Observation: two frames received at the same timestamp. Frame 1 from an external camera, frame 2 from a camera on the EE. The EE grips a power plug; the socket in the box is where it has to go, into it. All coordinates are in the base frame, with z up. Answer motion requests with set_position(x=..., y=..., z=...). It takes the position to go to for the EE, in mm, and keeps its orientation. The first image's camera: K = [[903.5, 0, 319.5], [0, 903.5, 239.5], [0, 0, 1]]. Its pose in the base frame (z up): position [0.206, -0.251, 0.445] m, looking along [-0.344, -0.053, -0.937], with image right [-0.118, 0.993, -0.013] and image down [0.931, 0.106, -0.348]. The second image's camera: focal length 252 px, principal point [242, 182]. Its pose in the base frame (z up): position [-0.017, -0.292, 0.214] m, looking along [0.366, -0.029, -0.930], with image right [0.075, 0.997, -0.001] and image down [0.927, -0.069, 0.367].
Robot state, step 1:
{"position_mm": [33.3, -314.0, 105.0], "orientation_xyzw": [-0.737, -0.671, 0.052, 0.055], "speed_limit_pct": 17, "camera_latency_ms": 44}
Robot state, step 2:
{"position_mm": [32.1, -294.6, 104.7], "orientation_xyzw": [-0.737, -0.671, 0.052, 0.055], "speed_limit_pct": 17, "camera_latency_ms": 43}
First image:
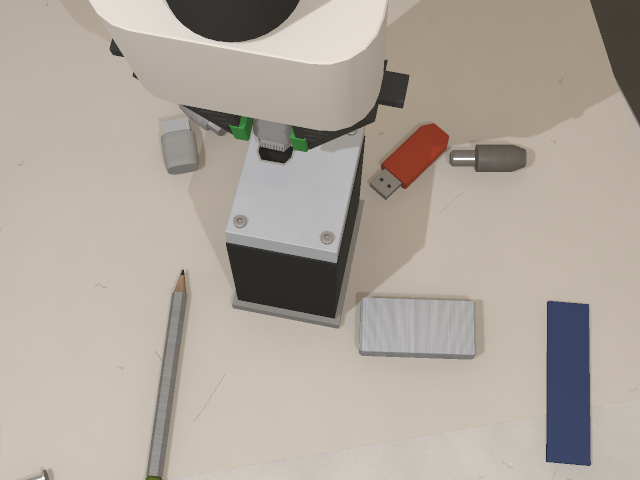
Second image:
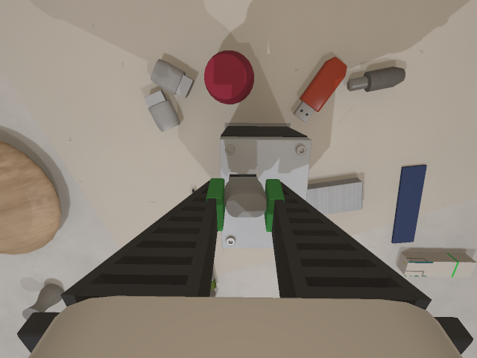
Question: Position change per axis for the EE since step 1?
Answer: [-1.2, 19.4, -0.3]

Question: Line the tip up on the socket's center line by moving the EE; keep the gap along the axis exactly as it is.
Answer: set_position(x=33.2, y=-294.6, z=104.8)

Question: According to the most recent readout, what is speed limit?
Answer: 17%

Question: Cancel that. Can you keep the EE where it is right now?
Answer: set_position(x=32.1, y=-294.6, z=104.7)
